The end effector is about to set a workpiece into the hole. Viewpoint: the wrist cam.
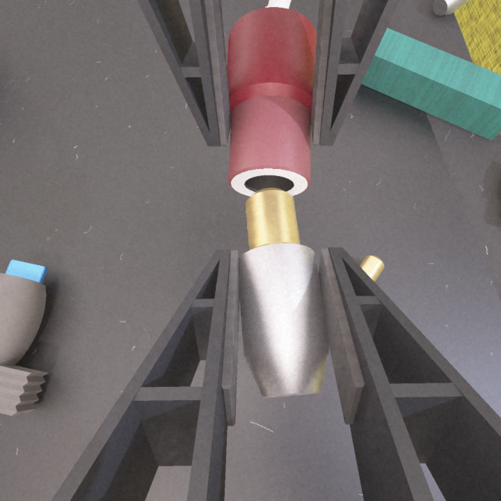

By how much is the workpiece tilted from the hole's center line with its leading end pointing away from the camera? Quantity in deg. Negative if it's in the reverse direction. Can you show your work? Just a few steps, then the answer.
If it were straight, the workpiece would be seen about 69° from end-on
It's seen about 59° from end-on
Its back end leans 69 - 59 = 10° towards the camera, so its leading end points away from the camera
Answer: +10

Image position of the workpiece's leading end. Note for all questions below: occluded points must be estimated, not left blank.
(268, 196)

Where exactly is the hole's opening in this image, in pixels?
(269, 185)

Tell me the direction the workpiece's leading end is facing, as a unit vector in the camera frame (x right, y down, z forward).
[-0.08, -0.92, 0.39]

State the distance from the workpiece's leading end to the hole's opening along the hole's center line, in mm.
2.5 mm

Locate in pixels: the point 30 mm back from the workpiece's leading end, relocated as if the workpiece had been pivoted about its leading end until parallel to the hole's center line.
(265, 346)

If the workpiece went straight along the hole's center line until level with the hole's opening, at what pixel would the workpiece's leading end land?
(269, 185)
